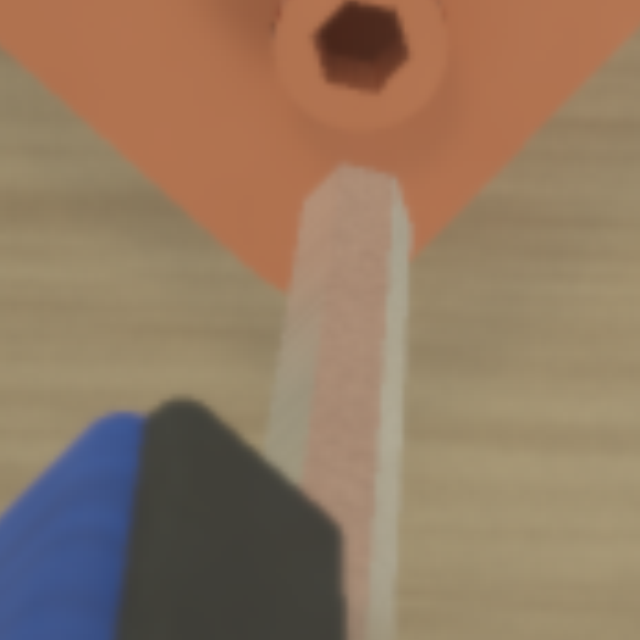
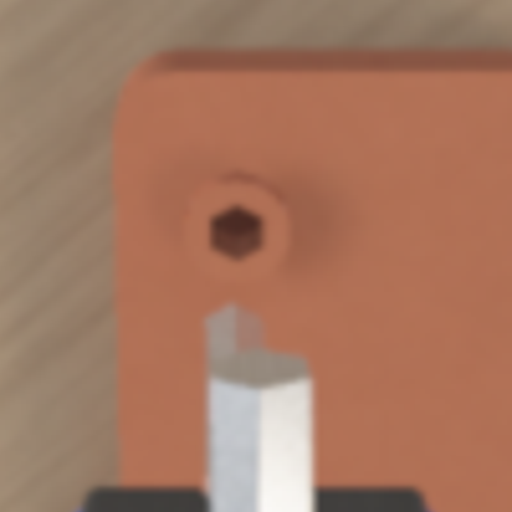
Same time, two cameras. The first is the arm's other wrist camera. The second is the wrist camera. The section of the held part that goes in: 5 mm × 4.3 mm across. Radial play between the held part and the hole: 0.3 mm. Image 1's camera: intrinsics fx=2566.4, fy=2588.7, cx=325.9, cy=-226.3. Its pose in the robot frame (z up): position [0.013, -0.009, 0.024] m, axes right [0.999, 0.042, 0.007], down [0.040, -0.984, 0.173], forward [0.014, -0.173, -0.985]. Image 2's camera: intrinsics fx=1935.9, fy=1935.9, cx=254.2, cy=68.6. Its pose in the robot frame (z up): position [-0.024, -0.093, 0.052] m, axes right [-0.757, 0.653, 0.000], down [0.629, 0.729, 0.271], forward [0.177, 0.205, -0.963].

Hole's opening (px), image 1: (361, 46)
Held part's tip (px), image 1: (357, 211)
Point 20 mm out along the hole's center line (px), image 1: (369, 164)
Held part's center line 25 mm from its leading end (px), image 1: (332, 458)
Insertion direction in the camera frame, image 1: [-0.01, -0.17, 0.98]
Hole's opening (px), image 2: (236, 233)
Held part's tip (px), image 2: (234, 332)
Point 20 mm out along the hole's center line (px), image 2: (234, 321)
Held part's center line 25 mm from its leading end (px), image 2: (241, 469)
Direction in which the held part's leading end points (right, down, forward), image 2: [-0.03, -0.22, 0.97]
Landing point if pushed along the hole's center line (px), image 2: (236, 222)
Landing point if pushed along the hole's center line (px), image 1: (349, 59)
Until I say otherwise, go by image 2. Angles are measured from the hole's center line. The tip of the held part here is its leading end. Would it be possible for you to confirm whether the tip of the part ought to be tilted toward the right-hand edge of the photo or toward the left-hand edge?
It ought to be tilted toward the right-hand edge.
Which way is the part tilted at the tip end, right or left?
Left
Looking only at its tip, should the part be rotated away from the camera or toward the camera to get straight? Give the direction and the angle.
Toward the camera, 3°
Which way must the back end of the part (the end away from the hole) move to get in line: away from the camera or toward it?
Away from the camera
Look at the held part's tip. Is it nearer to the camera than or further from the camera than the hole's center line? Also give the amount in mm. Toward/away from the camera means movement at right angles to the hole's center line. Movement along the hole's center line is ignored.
Nearer, 1.0 mm
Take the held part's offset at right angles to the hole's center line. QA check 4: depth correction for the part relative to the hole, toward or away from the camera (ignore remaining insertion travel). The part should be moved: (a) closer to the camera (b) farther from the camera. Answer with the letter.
b
